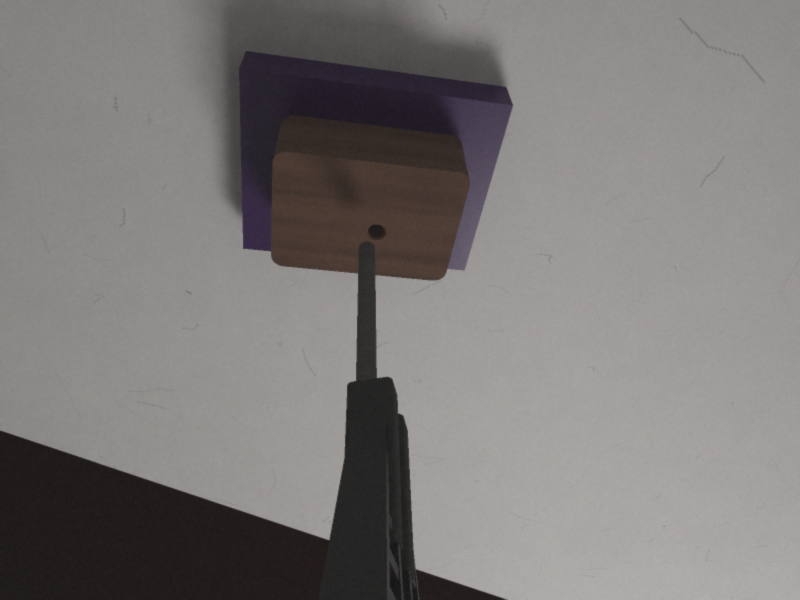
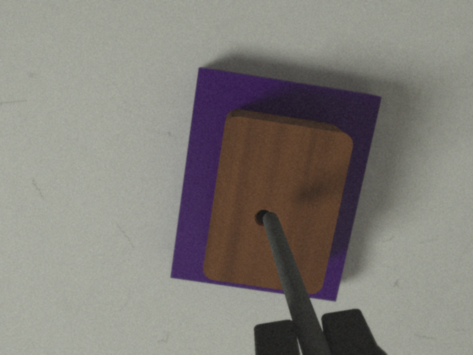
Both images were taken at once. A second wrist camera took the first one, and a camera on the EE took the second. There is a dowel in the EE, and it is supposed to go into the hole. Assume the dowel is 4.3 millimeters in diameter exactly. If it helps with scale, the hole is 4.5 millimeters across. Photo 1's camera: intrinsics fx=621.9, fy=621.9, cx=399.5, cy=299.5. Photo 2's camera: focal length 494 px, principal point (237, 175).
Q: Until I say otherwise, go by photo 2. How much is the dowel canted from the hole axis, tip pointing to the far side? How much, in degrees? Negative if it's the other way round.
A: -0.9
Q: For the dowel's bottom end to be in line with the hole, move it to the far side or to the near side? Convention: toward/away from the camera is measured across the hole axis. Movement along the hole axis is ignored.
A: Far side
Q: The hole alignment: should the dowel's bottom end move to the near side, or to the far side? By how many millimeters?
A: 2.1 mm to the far side
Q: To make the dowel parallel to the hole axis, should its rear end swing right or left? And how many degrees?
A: 2.7 degrees left
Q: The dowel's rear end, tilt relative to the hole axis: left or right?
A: Right
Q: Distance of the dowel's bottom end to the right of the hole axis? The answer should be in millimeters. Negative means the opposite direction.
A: 1.8
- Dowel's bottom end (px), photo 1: (366, 248)
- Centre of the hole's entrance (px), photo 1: (376, 232)
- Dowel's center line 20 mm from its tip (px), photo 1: (366, 297)
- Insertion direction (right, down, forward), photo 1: [-0.03, -0.68, 0.73]
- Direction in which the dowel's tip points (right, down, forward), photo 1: [-0.04, -0.65, 0.76]
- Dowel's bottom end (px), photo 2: (270, 219)
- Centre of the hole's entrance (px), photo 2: (263, 217)
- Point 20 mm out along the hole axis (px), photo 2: (267, 242)
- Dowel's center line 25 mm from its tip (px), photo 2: (282, 255)
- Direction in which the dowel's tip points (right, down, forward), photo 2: [-0.05, -0.24, 0.97]
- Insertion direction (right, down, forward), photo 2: [0.00, -0.24, 0.97]
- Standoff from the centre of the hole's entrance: 8.6 mm
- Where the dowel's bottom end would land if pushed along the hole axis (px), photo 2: (268, 209)
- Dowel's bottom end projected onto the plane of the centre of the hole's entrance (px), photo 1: (367, 228)
